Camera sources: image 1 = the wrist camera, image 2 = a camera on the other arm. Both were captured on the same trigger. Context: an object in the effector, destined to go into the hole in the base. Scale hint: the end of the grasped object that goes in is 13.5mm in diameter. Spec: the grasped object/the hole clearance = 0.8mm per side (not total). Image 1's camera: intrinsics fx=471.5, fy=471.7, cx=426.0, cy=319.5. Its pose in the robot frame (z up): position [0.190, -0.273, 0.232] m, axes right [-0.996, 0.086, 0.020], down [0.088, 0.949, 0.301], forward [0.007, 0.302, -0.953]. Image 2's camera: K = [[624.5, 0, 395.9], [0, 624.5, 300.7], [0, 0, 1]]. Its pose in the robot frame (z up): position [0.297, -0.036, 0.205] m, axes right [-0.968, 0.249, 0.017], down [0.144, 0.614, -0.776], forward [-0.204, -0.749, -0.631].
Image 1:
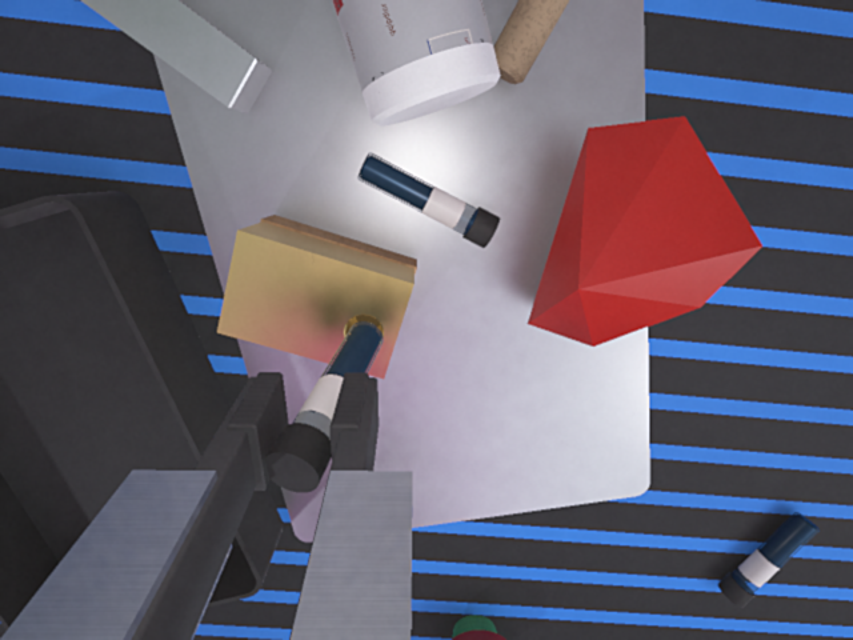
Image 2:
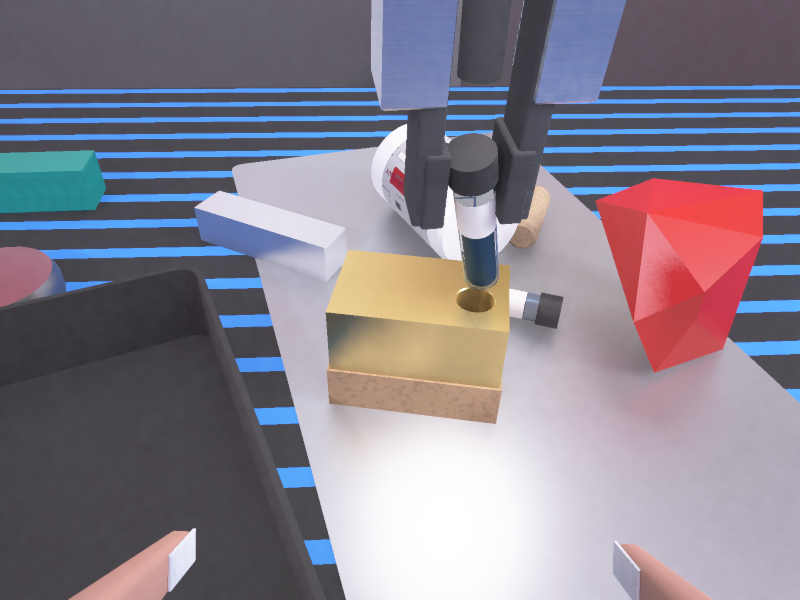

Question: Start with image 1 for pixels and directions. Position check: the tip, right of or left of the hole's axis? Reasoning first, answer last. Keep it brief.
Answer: Tip at (367, 334), hole at (364, 333)
Gap along the axis ≈ 9.0 mm
Pushed straight in, it lands at (369, 327)
Its miss has a component of 3.5 px right
Scale that way ≈ 2.49 px/mm
Offset = 3.5 / 2.49 = 1.4 mm
Final answer: right

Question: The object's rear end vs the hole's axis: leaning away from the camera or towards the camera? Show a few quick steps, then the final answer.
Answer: If it were straight, the object would be seen about 20° from end-on
It's seen about 40° from end-on
Its rear end leans 40 - 20 = 20° away from the camera, so its tip points towards the camera
Final answer: away

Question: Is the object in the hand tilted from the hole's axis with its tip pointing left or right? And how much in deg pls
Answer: right, 8°

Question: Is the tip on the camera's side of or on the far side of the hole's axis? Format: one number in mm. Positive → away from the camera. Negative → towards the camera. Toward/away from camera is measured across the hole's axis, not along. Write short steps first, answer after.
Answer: Image 1: tip at (367, 334), hole at (364, 333)
Image 2: tip at (481, 276), hole at (475, 299)
Let g be the gap along the axis, d the offset away from image 1's camera, and s the offset to the right in image 1
s ≈ 1.4 mm
In image 1 it looks 0.2 mm out along the axis: 0.34 g + 0.94 d - 0.01 s = 0.2
In image 2 it looks 9.0 mm out along the axis: 0.78 g - 0.62 d + 0.01 s = 9.0
Solving: g = 9.1 mm, d = -3.1 mm
Final answer: -3.1
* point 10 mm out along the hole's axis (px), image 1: (361, 341)
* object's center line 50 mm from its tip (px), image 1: (314, 429)
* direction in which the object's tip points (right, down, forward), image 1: [0.21, -0.54, 0.81]
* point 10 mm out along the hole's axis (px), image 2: (477, 279)
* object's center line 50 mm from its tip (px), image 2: (473, 188)
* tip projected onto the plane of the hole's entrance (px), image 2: (479, 295)

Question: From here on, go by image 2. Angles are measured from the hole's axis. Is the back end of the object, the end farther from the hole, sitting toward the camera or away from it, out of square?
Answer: Toward the camera

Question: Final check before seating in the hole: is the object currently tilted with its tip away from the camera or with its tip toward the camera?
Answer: It is tilted with its tip 20° away from the camera.
